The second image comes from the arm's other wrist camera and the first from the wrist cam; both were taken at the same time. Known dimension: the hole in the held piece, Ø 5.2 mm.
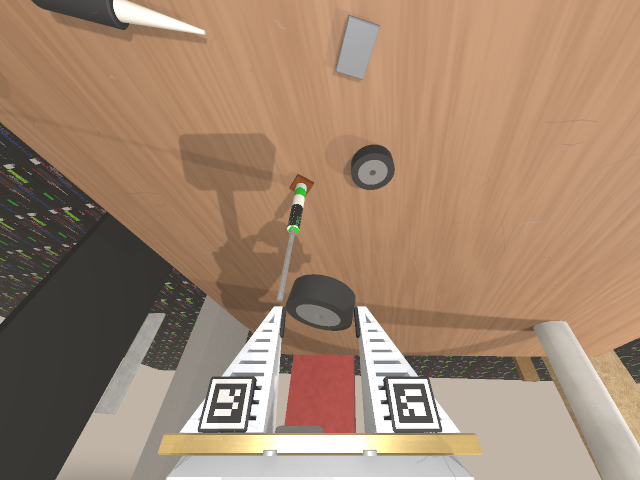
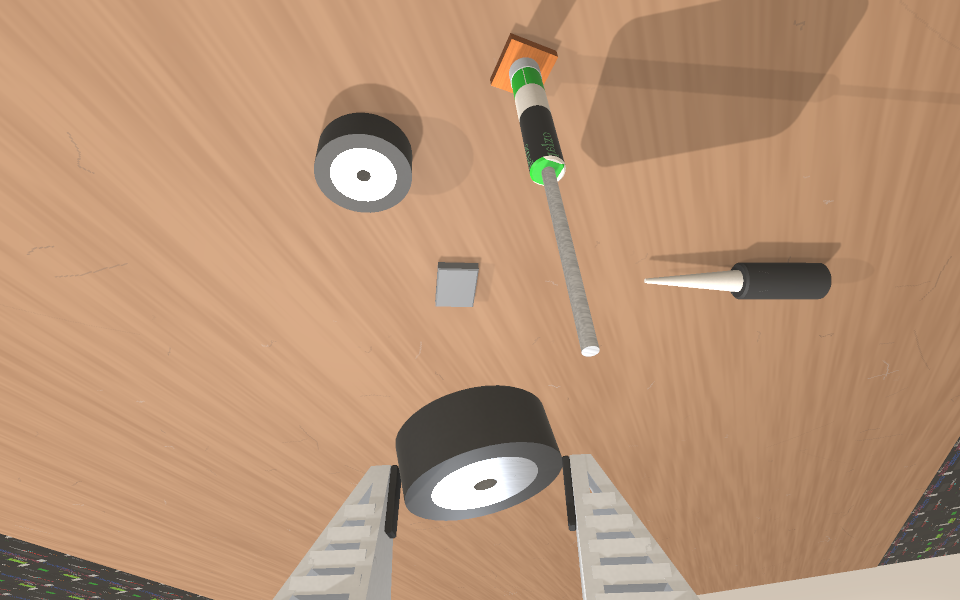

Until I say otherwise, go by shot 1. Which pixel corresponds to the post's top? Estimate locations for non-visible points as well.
[279, 300]
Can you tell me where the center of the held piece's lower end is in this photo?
[324, 291]
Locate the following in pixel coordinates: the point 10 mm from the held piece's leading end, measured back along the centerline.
[319, 308]
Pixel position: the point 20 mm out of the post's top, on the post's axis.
[273, 332]
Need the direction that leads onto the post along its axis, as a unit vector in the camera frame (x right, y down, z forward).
[0.07, -0.76, 0.65]
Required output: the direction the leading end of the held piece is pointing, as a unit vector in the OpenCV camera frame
[0.24, -0.73, 0.63]
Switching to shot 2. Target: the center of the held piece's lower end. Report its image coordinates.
[470, 427]
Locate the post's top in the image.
[590, 351]
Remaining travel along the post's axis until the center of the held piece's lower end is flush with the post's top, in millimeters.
3.1 mm
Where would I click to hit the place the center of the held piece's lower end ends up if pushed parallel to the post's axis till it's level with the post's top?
[469, 415]
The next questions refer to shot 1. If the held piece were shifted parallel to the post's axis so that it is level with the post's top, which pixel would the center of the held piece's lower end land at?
[324, 286]
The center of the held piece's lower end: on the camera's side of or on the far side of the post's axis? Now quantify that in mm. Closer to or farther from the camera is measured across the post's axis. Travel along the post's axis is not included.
Camera's side, 23.6 mm
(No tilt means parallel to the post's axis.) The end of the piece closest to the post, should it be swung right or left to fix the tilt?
It should be swung left.
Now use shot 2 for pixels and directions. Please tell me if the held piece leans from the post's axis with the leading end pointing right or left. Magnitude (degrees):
Left, 10°
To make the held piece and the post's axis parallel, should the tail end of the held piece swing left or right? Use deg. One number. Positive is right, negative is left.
-10
